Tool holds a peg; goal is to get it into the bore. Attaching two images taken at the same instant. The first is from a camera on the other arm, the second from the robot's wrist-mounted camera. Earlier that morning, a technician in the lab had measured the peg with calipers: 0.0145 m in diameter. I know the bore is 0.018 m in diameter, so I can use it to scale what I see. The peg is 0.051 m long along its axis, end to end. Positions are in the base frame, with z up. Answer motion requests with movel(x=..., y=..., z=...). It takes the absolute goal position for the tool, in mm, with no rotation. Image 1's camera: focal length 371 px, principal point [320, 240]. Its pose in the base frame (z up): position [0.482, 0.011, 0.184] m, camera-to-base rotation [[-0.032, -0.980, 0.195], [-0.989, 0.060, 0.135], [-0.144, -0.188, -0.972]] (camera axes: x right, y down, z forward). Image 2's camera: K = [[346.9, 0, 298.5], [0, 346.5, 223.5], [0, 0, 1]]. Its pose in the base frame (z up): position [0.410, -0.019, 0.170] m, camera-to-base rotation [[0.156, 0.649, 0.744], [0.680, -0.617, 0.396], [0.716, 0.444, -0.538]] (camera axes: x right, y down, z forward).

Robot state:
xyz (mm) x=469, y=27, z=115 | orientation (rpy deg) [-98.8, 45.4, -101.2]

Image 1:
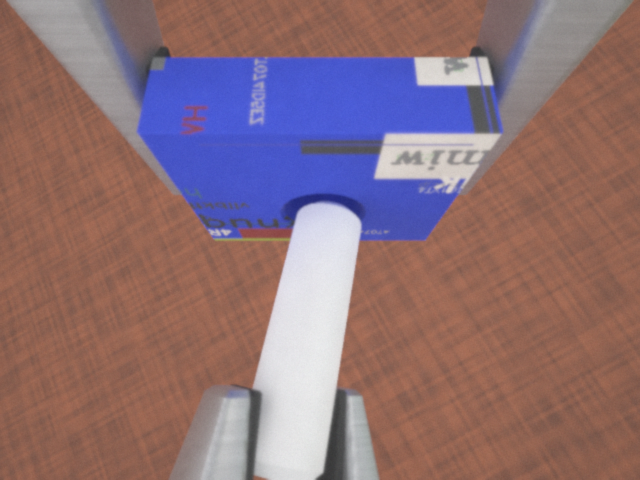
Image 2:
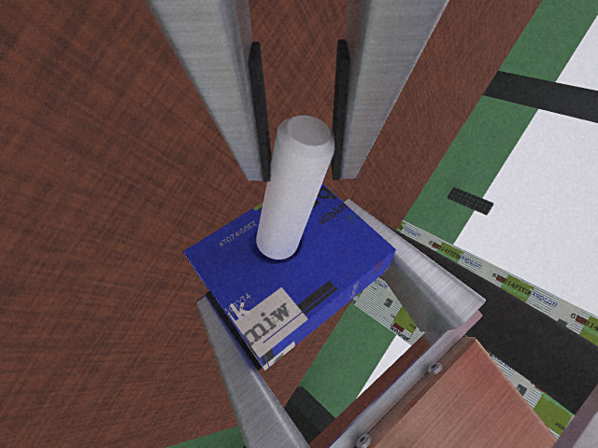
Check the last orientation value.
[-98.8, 45.4, -101.2]

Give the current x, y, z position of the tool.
x=469, y=27, z=115

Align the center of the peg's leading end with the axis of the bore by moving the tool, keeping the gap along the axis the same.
movel(x=469, y=29, z=113)

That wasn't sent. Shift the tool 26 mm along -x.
movel(x=443, y=27, z=115)
